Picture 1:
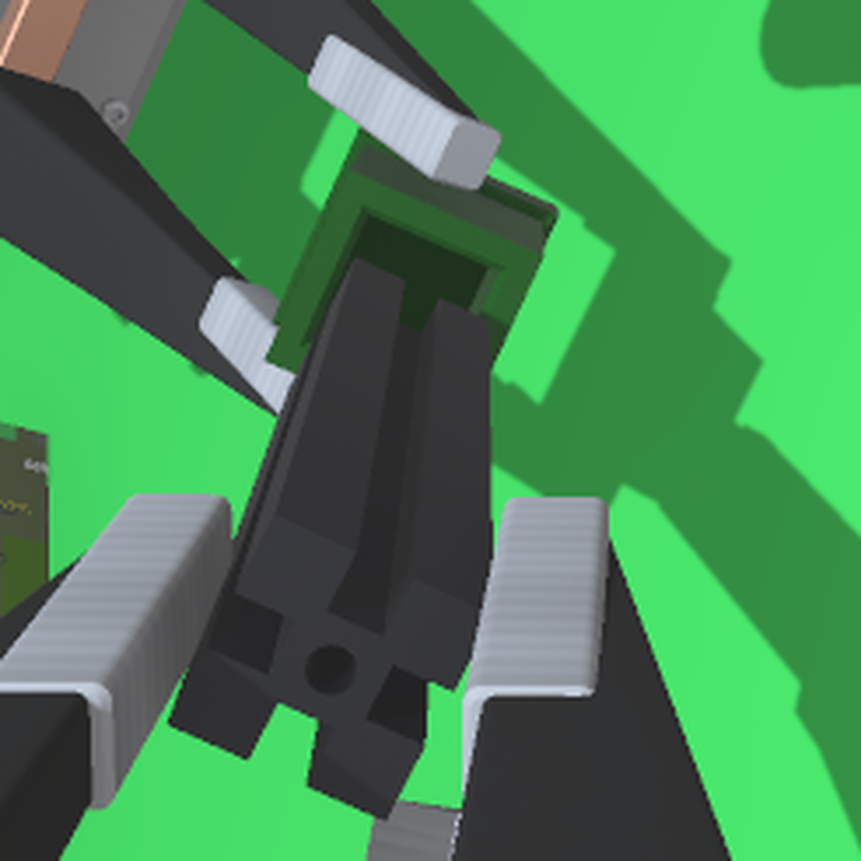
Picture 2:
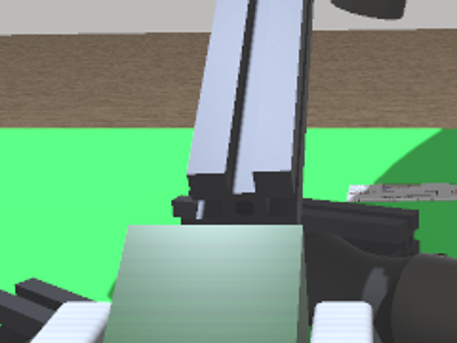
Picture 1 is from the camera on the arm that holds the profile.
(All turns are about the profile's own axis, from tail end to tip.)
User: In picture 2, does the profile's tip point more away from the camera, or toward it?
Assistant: Toward

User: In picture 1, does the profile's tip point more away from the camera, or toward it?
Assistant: Away

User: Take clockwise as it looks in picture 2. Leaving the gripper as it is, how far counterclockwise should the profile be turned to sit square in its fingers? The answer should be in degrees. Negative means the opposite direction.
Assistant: -27

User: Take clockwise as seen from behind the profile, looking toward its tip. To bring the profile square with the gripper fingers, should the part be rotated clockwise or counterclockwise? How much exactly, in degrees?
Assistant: Counterclockwise, 27°
